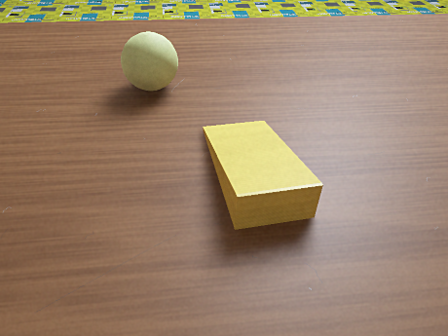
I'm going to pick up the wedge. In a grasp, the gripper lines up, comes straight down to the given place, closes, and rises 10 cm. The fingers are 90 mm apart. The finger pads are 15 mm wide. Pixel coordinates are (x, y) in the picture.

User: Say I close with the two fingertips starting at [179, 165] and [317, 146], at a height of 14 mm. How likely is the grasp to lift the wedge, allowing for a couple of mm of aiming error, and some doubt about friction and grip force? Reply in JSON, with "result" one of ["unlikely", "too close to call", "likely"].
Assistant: {"result": "likely"}
